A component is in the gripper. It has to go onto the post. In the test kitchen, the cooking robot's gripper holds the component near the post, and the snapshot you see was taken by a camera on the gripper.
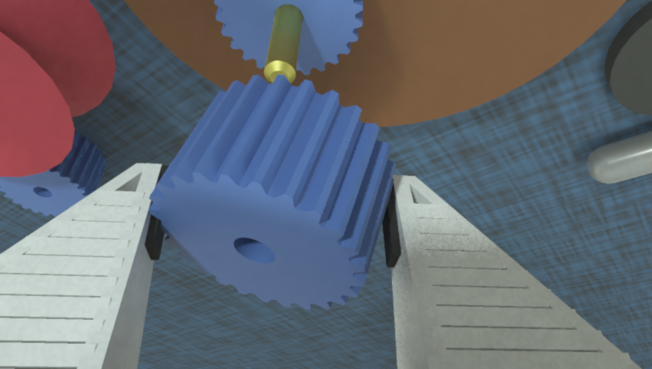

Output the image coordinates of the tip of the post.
(279,78)

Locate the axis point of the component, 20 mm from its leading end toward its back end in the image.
(262,234)

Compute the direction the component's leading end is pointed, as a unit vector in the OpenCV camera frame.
[0.30, -0.74, 0.60]

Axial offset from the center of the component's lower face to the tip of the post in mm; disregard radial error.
25.4 mm

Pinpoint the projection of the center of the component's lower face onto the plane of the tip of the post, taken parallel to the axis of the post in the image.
(307,74)

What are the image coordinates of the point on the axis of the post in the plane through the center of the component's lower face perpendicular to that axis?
(266,158)

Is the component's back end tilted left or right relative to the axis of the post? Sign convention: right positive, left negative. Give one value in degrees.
-14

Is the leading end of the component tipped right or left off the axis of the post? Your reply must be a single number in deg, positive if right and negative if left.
14

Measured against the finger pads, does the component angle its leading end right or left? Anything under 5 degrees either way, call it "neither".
Right

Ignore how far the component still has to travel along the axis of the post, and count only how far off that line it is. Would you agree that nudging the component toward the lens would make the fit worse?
Yes

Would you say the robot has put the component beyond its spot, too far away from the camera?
No
